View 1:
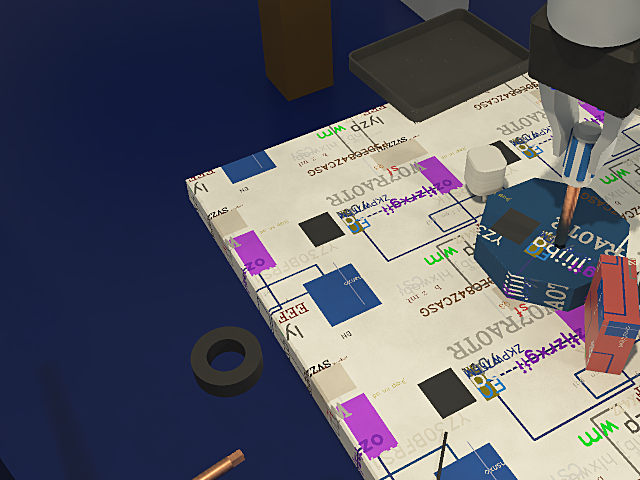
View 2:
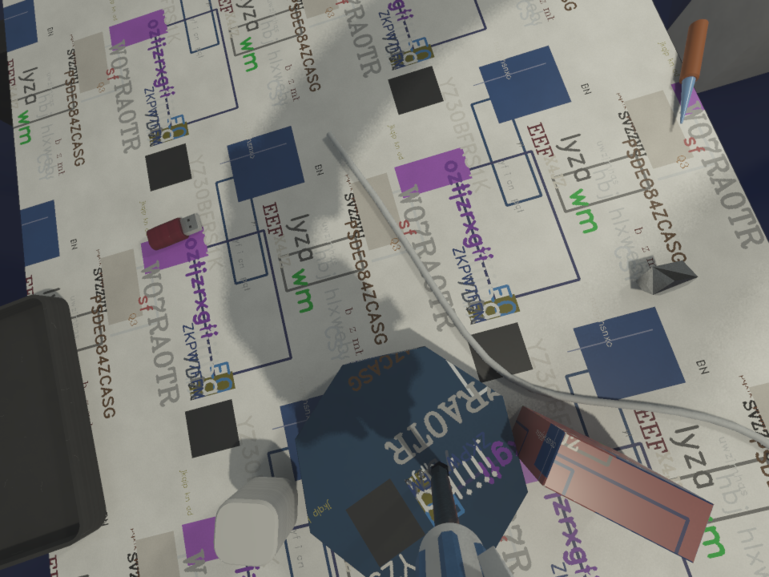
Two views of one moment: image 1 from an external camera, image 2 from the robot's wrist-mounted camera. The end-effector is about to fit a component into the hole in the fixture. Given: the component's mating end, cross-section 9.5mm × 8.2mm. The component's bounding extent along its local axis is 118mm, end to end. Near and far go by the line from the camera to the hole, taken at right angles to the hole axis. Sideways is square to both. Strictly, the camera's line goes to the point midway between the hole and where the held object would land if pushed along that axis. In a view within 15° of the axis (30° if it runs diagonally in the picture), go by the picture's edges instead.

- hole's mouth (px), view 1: (560, 244)
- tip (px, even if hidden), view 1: (559, 242)
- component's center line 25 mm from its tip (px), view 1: (565, 220)
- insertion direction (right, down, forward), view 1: [0.04, 0.68, 0.73]
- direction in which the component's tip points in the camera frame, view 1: [0.05, 0.68, 0.73]
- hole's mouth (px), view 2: (440, 471)
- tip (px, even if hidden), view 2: (439, 474)
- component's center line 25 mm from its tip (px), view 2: (442, 495)
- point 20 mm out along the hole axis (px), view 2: (442, 486)
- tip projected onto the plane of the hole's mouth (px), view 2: (438, 472)
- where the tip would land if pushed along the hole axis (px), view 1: (559, 244)
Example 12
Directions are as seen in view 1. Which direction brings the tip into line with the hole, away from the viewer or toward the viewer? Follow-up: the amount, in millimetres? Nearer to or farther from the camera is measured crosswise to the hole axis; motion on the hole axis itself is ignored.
0 mm
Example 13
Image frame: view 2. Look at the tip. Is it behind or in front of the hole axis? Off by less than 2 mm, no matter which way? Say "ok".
ok
